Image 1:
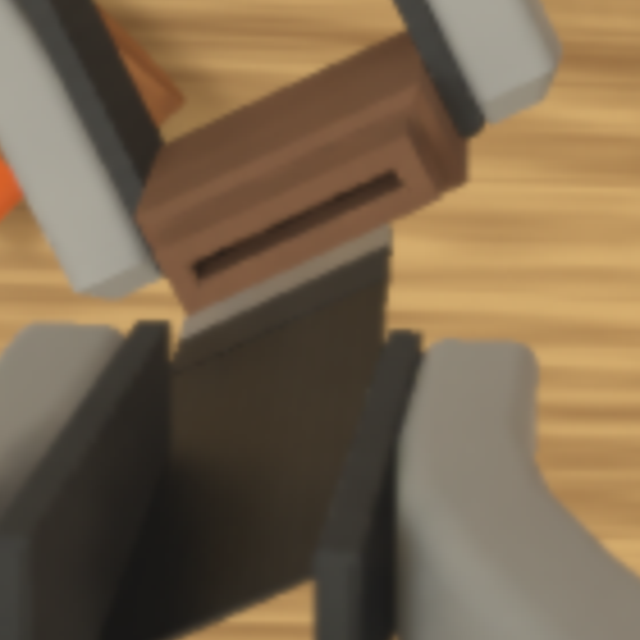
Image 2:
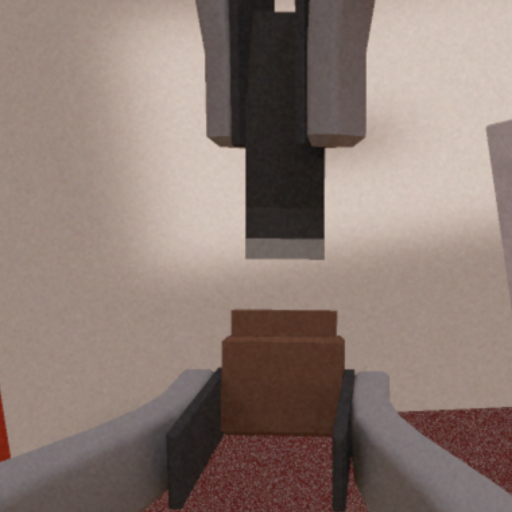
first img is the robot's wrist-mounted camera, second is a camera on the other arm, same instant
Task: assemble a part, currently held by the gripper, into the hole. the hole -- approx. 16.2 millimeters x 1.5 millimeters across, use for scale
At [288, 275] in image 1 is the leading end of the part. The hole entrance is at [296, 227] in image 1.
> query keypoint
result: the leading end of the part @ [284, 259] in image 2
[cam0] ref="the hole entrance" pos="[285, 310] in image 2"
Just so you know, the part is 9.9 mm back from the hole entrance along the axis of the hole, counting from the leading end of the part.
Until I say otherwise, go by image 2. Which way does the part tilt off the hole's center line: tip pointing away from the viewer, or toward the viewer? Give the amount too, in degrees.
0°
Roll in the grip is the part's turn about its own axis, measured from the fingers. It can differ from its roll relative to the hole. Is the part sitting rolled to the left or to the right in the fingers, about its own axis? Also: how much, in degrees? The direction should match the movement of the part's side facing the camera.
Right, 27°
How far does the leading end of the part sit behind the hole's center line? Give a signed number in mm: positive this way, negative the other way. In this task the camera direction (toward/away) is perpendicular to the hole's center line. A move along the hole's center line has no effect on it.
0.0
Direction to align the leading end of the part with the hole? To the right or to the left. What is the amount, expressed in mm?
Right, 0.1 mm
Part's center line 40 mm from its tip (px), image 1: [241, 542]
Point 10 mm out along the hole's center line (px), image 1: [286, 277]
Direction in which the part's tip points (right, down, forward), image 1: [-0.01, -0.30, 0.96]
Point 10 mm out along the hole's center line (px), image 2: [285, 258]
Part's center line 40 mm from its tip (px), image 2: [285, 52]
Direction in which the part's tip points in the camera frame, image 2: [-0.01, 1.00, 0.02]
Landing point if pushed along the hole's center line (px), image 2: [284, 310]
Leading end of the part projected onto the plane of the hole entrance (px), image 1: [297, 226]
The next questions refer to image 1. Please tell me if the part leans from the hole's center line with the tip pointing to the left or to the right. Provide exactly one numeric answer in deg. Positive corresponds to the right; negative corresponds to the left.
0
